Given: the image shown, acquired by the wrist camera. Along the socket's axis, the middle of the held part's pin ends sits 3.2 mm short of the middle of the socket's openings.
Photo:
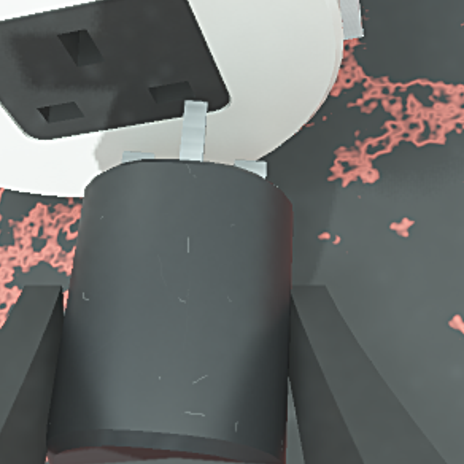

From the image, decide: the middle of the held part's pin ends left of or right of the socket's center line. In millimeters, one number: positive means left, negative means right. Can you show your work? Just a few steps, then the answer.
Tip at (195, 134), socket at (97, 73)
Gap along the axis ≈ 3.2 mm
Pushed straight in, it lands at (195, 120)
Its miss has a component of 98.5 px right
Scale that way ≈ 5.4 px/mm
Offset = 98.5 / 5.4 = 18.2 mm
Answer: -18.2
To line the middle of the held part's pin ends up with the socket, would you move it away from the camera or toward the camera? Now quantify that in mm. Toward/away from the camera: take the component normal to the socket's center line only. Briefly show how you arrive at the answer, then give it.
Tip at (195, 134), socket at (97, 73)
Gap along the axis ≈ 3.2 mm
Pushed straight in, it lands at (195, 120)
Its miss has a component of 44.6 px away from the camera
Scale that way ≈ 3.13 px/mm
Offset = 44.6 / 3.13 = 14.2 mm
Answer: 14.2 mm toward
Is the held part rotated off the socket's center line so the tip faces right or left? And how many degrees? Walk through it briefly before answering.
Tip at (195, 134)
50 mm back along its center line: (171, 389)
If it were straight, that would be at (198, 390)
The difference has a component of 27.2 px left
At about 6.11 px/mm, that's 27.2 / 6.11 = 4.5 mm
Its rear end leans asin(4.5 / 50) = 5° that way, so its tip points right
Answer: 5° right
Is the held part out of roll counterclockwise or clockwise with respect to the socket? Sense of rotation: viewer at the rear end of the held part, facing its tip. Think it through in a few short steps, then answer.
Across its tip, its midline runs from (121, 128) to (269, 139)
Matched to the socket, that would run from (125, 140) to (268, 127)
So it's rolled about 17° clockwise
Answer: Clockwise
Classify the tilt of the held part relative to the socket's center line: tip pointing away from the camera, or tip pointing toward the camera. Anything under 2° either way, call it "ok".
ok
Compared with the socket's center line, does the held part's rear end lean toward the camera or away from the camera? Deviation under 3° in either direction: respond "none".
none
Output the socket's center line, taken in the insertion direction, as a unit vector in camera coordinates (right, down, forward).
[0.00, -0.86, 0.52]
